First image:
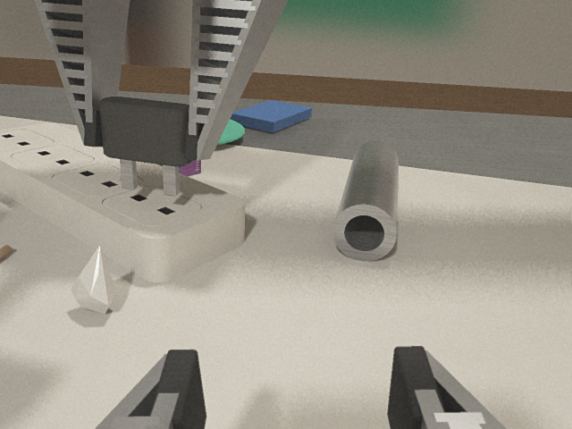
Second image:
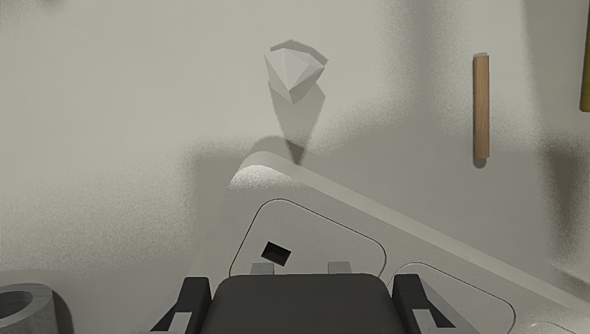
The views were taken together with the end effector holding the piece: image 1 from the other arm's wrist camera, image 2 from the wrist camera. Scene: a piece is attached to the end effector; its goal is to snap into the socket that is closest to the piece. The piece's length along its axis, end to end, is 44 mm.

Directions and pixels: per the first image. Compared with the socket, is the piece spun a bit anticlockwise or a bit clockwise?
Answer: anticlockwise

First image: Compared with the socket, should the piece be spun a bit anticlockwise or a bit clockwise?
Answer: clockwise

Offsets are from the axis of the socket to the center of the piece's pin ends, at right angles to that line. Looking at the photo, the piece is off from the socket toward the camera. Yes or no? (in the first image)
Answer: Yes

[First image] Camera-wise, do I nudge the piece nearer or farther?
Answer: farther
